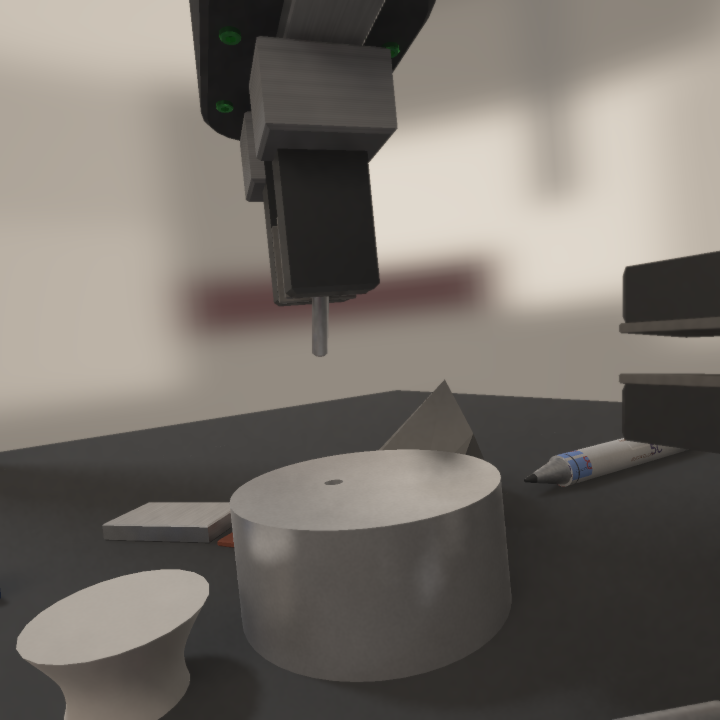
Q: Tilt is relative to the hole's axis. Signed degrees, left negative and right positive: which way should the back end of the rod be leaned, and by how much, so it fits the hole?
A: -5.9°

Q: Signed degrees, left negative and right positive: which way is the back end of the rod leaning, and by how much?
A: +5.9°

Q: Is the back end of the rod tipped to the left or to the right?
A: right

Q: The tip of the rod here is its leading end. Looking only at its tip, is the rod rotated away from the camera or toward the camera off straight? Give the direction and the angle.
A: Away from the camera, 22.4°
